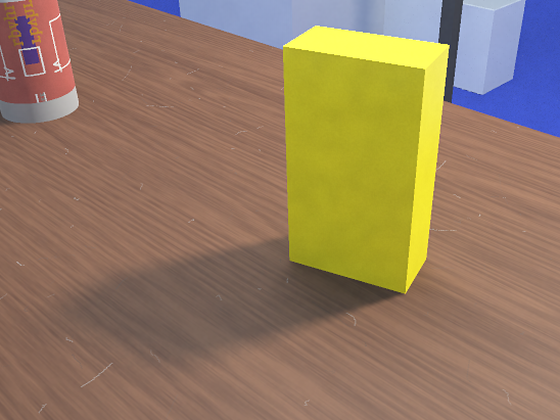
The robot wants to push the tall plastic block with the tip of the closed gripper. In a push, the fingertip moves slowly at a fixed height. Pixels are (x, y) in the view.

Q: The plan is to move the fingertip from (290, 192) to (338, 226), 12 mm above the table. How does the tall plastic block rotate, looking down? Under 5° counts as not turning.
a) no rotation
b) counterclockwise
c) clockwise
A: a
